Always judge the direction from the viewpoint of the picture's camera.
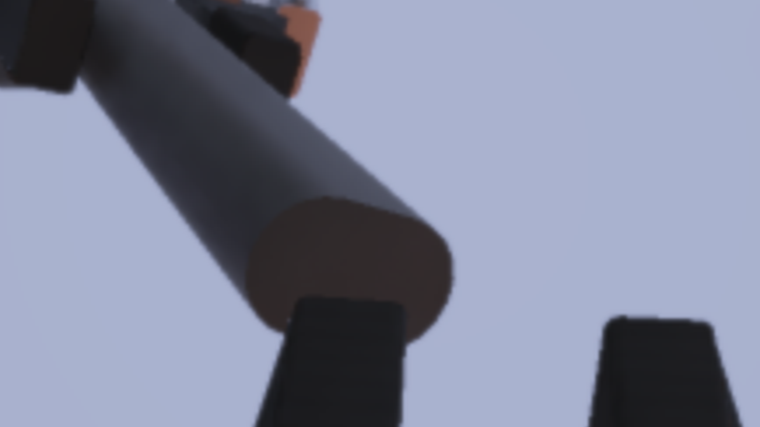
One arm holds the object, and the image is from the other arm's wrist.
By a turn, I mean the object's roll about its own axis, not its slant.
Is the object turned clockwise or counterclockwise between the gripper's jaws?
Clockwise

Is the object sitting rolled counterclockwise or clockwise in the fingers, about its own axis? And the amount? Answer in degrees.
Clockwise, 5.2 deg
